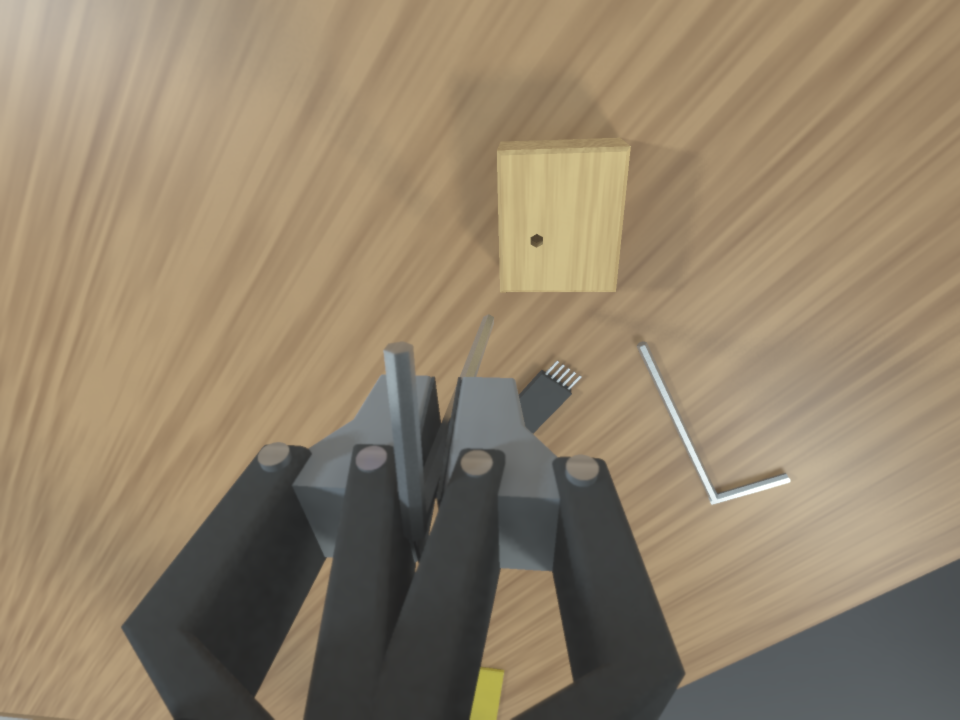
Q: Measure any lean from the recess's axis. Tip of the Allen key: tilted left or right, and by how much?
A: Right by 3.7°
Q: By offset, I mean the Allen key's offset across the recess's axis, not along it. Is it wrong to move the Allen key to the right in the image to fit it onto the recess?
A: No
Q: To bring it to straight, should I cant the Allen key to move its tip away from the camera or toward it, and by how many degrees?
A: Tip toward the camera, 3.8°
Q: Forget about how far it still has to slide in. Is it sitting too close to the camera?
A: No
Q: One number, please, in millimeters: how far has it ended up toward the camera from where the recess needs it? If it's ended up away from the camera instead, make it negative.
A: -22 mm
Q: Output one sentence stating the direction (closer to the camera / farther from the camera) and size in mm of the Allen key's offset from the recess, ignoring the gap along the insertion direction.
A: The Allen key is 22 mm farther from the camera.
